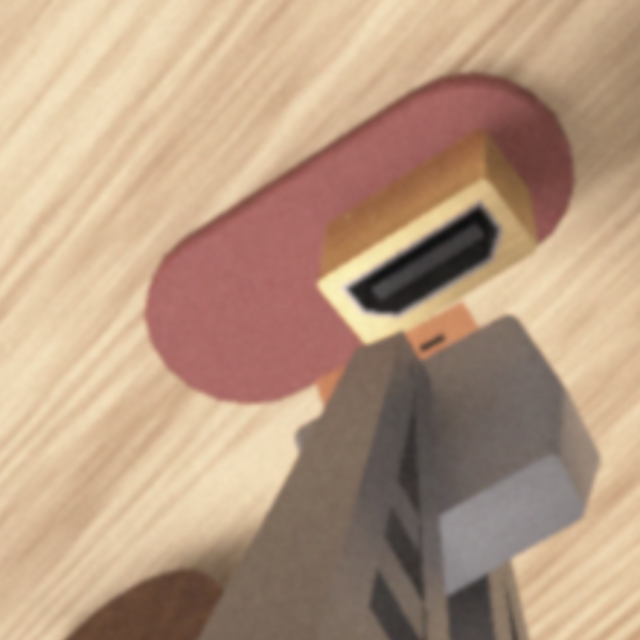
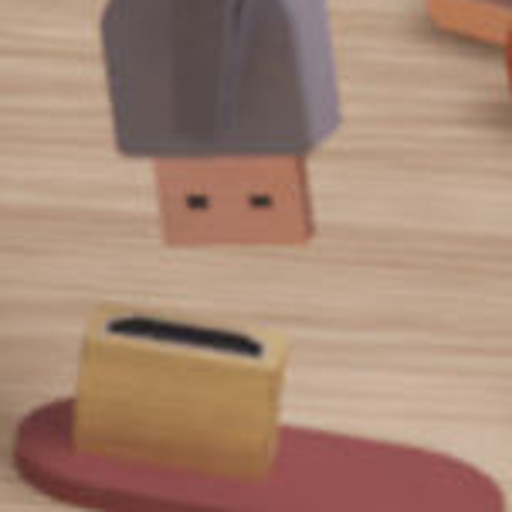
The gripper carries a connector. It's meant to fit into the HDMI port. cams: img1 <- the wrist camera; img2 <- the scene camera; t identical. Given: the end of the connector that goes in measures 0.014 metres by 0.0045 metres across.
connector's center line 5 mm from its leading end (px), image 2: [236, 185]
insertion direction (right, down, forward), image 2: [-0.10, 0.97, 0.23]
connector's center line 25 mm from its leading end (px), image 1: [474, 513]
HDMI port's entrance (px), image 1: [427, 266]
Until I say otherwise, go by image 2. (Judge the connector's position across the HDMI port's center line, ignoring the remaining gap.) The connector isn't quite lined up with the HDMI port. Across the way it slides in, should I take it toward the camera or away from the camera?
toward
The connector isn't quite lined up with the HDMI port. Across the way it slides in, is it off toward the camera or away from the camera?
away
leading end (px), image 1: [399, 360]
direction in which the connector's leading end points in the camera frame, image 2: [0.13, 0.98, 0.14]
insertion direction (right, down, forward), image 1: [-0.02, -0.41, 0.91]
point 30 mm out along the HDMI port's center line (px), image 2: [219, 27]
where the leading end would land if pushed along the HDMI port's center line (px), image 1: [401, 303]
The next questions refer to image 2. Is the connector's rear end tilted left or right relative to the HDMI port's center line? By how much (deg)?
left, 14°
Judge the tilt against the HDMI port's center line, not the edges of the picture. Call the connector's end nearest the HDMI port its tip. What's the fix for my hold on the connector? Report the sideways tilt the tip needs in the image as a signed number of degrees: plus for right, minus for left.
-14°
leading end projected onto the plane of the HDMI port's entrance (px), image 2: [232, 335]
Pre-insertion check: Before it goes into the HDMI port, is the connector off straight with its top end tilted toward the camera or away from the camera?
Its top end is tilted 4° away from the camera.
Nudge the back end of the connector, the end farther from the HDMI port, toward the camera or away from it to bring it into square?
Toward the camera
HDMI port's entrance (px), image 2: [186, 335]
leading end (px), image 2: [243, 238]
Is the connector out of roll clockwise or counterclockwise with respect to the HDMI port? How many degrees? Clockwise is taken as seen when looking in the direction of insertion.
clockwise, 10°
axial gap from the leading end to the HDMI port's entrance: 10 mm
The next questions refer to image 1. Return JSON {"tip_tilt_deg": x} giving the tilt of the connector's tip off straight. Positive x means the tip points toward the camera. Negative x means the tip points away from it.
{"tip_tilt_deg": -6}
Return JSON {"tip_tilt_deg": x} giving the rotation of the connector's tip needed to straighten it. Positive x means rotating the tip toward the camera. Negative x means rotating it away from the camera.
{"tip_tilt_deg": 6}
